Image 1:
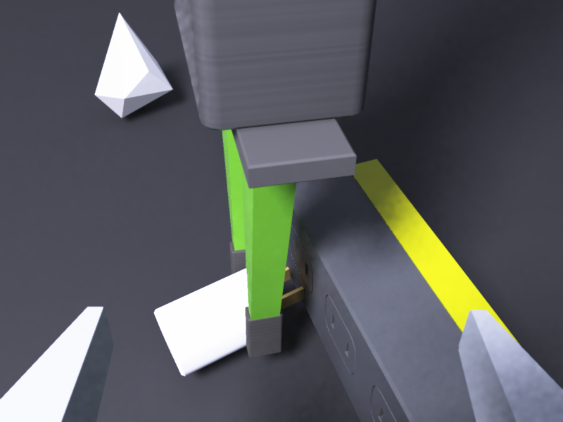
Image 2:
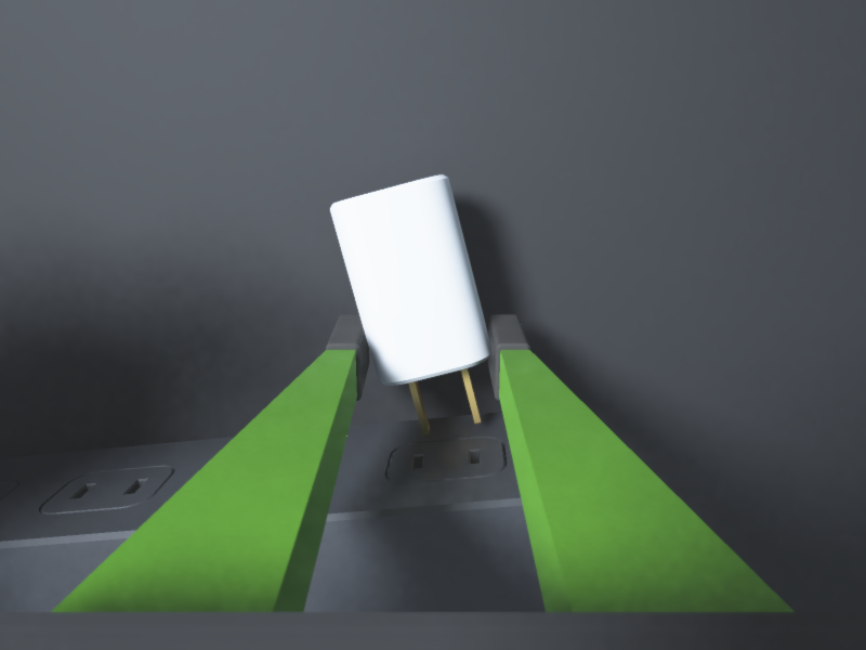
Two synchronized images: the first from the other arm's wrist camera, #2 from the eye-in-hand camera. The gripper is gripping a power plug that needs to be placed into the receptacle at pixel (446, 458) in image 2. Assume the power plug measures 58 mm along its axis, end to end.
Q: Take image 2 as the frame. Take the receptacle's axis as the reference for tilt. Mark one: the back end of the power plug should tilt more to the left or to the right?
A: right
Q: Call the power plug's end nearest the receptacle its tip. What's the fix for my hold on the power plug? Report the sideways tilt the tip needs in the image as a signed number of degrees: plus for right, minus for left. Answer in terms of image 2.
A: -8°
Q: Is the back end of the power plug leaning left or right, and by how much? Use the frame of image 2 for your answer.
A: Left, 8°
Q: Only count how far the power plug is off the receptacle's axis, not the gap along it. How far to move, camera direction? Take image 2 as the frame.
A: 15.2 mm toward the camera.
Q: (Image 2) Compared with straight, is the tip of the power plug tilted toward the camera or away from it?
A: The tip is tilted 4° toward the camera.
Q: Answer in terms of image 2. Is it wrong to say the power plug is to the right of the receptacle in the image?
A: No
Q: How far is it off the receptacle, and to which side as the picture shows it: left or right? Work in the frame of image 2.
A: 2.3 mm to the right
